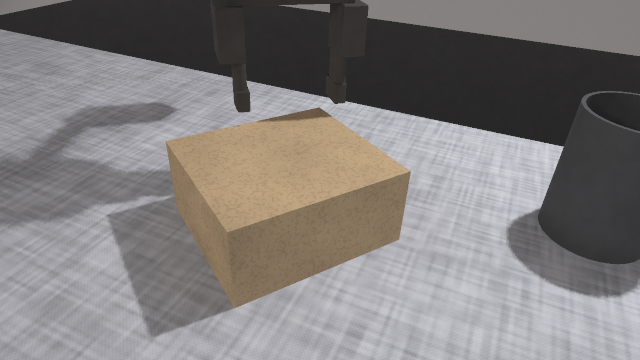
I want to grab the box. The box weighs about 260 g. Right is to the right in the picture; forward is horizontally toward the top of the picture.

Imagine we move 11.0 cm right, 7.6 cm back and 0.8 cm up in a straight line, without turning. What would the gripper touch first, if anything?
Nothing
